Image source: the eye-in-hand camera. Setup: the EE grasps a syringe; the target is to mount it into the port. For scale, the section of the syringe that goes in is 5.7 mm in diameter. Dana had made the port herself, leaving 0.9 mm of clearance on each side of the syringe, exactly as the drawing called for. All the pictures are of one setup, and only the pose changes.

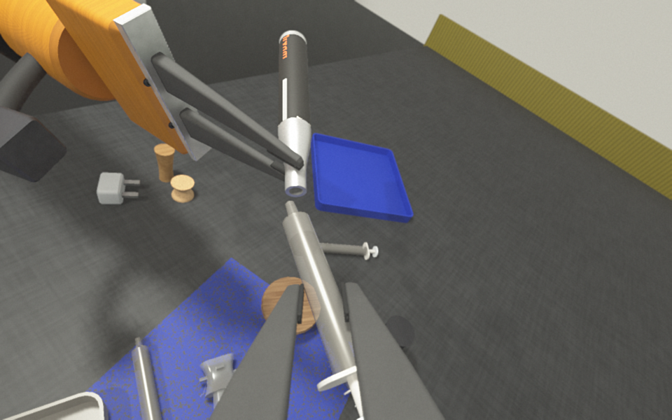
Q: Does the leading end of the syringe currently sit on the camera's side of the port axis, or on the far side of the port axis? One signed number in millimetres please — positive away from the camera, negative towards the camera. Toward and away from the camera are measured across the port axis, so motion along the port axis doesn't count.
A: -0.3
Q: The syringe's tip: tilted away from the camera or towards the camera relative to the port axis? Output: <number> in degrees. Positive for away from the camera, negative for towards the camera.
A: +9
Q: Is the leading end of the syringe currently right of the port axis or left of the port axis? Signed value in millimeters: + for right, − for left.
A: -3.5
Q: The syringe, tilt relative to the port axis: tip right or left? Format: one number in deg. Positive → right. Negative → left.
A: -15

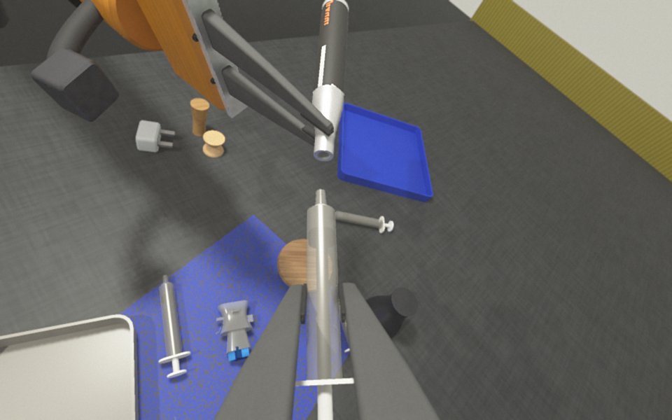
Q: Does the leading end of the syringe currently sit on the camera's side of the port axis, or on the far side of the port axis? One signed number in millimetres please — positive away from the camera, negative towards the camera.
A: -9.7
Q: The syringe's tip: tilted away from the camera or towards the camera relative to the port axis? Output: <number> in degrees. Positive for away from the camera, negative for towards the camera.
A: +4
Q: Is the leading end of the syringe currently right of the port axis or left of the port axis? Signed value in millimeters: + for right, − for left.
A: +0.1
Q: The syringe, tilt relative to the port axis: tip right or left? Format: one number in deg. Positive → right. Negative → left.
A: -5

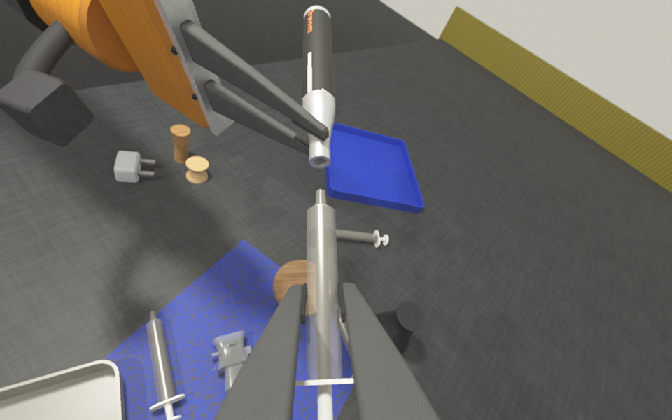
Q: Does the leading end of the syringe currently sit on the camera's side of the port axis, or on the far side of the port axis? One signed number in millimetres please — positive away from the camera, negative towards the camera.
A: 0.0
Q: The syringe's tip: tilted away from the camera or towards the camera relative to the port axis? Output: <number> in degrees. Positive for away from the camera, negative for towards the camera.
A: 0
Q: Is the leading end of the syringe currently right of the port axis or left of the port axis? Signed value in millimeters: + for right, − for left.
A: 0.0
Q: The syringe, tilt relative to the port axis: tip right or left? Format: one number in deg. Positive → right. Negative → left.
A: 0

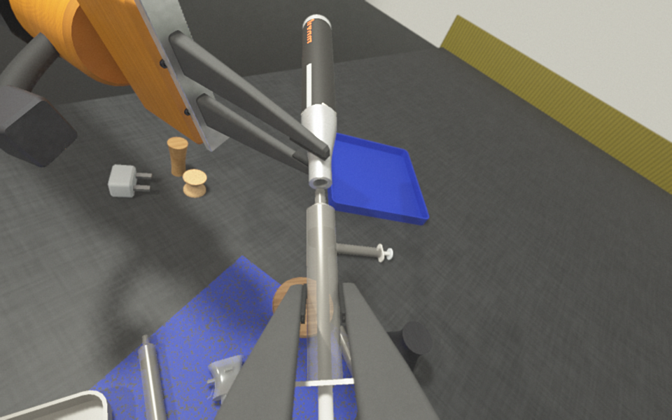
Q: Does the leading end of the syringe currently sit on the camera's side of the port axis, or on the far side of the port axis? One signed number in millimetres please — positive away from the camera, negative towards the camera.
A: +5.9
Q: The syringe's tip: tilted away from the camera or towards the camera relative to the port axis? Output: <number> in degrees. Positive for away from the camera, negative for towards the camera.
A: -3
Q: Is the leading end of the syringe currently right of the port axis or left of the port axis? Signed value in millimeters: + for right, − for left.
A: -0.3
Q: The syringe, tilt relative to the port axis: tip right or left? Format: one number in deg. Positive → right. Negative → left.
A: 0

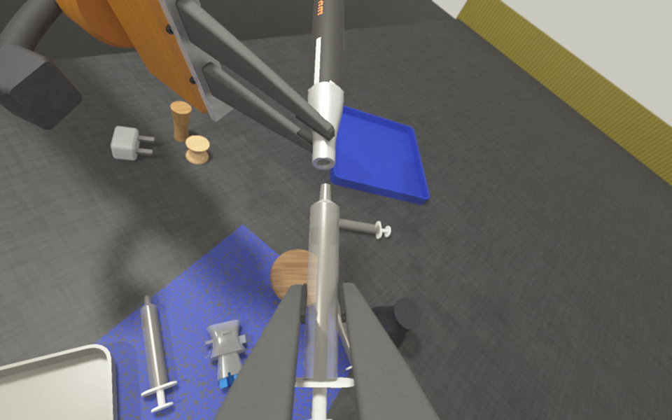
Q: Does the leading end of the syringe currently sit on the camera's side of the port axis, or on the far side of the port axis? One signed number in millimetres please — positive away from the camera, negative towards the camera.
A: +3.2
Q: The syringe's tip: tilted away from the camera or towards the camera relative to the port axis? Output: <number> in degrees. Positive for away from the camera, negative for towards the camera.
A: -4
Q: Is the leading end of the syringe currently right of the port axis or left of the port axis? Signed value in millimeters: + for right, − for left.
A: +1.3
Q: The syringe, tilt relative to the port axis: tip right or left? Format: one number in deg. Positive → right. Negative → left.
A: 0

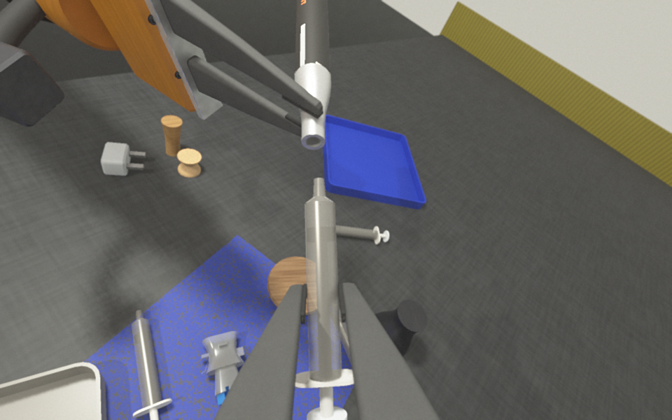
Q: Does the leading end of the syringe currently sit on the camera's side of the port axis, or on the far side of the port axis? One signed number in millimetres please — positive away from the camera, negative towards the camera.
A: +3.4
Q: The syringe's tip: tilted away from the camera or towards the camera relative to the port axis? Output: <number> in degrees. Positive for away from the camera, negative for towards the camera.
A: -19
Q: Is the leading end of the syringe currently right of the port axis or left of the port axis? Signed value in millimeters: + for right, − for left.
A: +2.4
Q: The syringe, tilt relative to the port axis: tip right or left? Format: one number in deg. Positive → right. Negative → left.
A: -1

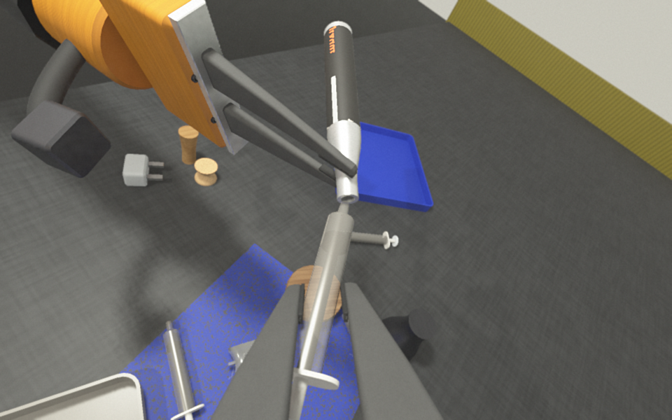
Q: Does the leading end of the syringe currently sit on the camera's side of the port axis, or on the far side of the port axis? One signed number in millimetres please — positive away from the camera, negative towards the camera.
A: +3.2
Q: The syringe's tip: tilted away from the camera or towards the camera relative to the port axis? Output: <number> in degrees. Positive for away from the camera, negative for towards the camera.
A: +16
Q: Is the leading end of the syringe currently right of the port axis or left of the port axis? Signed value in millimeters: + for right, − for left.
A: -1.6
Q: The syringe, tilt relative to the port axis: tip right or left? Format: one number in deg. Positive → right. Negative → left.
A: +13

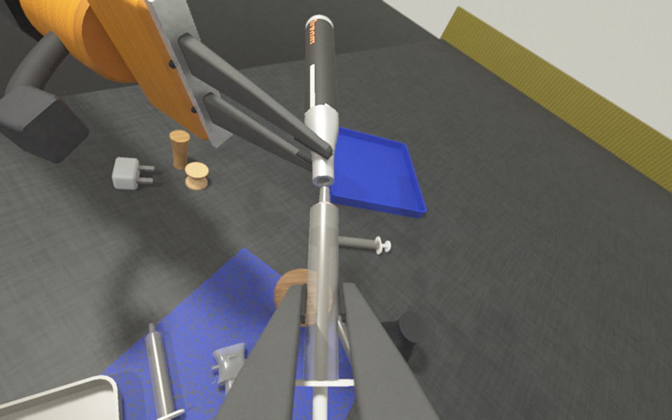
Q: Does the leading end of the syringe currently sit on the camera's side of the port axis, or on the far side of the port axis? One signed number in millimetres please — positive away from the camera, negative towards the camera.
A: -3.0
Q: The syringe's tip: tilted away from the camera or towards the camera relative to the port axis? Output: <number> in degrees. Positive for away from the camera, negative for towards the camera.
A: -3
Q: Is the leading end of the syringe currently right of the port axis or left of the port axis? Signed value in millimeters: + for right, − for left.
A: +0.7
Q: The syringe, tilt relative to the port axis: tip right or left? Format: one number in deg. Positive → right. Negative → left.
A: +3
